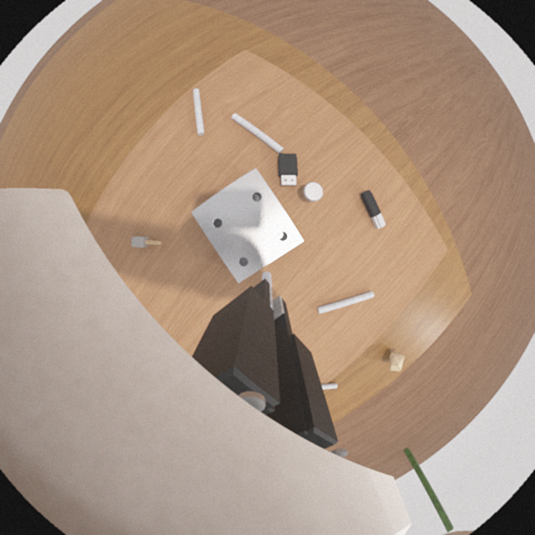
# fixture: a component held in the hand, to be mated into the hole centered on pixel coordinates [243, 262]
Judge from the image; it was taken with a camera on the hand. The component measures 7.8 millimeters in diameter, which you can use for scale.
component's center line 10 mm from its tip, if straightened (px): [266, 278]
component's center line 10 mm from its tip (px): [266, 278]
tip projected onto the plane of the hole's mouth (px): [266, 271]
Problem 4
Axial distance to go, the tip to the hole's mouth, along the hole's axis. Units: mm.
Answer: Can't tell exactly from nearly end-on: probably 5 to 27 mm. A look from the side would help.
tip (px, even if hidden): [266, 275]
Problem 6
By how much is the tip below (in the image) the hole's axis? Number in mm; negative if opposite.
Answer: 9.1
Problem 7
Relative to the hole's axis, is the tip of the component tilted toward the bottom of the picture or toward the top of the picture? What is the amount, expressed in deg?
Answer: 2.9 degrees up
